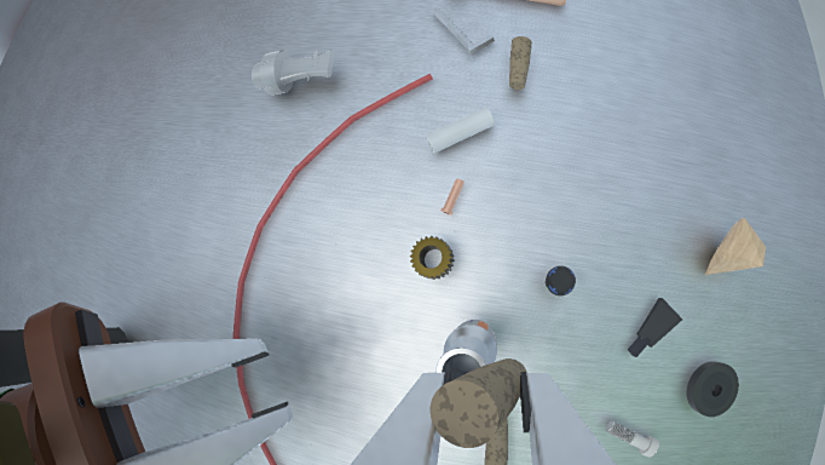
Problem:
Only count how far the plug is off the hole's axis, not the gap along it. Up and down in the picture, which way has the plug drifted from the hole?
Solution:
Up
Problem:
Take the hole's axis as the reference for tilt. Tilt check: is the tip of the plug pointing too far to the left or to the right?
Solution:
right
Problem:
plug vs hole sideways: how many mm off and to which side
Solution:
18.6 mm, right
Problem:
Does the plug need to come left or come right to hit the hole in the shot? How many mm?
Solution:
Left, 18.6 mm
